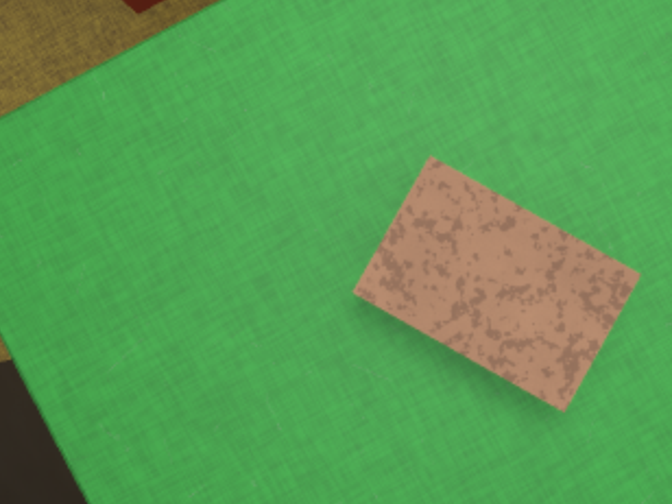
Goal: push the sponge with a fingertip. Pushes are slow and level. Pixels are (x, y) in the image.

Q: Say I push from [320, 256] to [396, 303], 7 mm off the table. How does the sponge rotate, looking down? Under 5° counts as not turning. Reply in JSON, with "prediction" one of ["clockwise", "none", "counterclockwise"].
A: {"prediction": "counterclockwise"}
